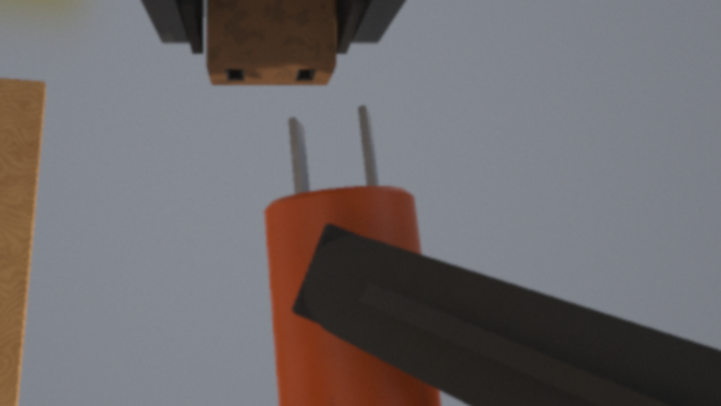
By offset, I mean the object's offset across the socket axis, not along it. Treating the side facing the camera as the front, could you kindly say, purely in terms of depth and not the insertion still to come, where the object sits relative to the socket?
Behind it

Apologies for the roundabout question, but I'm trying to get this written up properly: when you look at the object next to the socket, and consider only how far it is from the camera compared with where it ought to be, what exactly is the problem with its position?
It's too far from the camera

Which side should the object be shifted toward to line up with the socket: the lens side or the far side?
the lens side

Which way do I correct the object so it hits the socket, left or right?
left

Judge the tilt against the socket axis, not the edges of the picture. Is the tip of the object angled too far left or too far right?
Too far left

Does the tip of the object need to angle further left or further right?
Further right

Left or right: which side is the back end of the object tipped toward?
Right

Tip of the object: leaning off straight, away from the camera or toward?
Away
